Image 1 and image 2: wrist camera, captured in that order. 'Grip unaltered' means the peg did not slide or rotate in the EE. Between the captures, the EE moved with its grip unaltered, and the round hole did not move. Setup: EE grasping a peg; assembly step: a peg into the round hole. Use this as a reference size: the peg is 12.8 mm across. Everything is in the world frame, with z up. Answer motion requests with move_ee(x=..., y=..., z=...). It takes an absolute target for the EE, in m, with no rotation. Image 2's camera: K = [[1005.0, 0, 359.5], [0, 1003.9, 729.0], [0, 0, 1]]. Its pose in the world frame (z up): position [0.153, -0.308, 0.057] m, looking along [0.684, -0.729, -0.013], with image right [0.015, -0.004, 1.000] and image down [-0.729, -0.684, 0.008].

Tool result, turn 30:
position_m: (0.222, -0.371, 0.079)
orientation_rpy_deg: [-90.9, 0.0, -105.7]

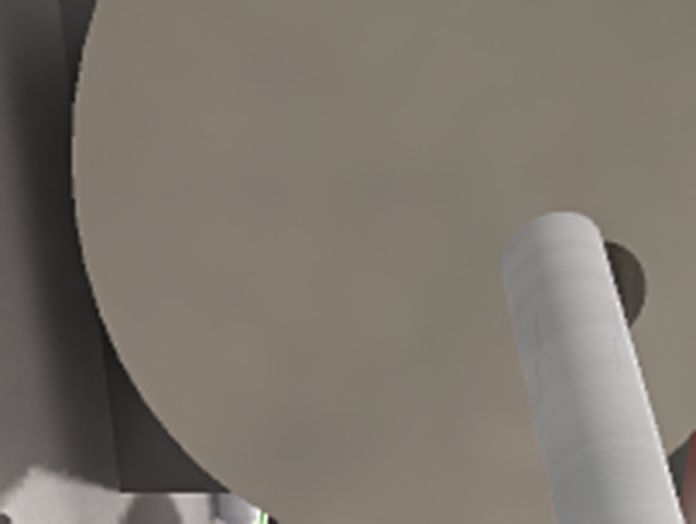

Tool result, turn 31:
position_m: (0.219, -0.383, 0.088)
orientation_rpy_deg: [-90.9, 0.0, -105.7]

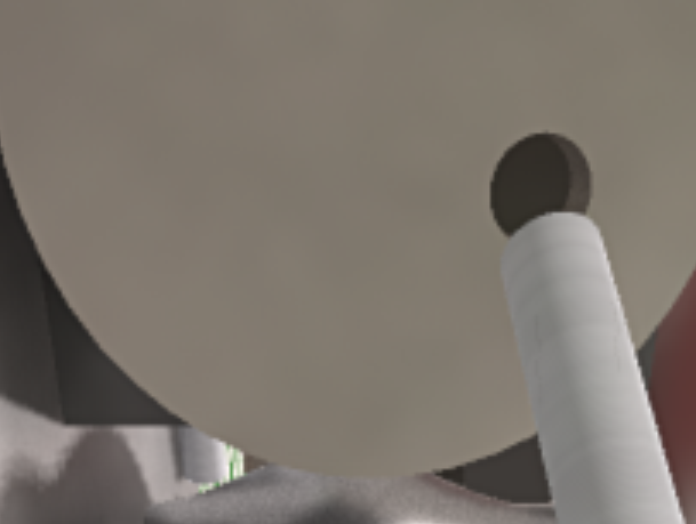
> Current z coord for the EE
0.088 m

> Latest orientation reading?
[-90.9, 0.0, -105.7]

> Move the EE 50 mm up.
move_ee(x=0.219, y=-0.383, z=0.138)

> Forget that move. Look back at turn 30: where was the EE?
(0.222, -0.371, 0.079)
